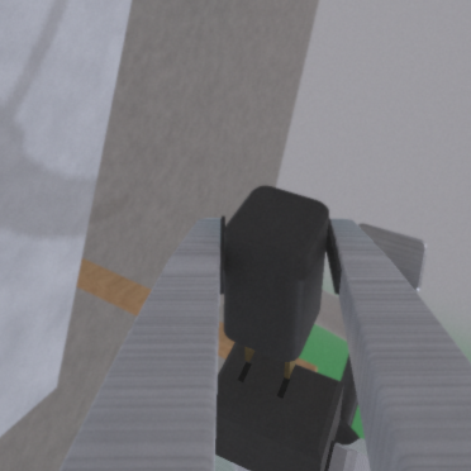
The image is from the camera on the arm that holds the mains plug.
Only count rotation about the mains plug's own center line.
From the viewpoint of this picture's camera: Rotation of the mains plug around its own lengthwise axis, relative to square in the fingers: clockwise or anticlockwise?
Clockwise
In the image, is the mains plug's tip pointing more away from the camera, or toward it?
Away
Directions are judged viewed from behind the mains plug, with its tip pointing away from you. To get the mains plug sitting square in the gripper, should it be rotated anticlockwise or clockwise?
Anticlockwise
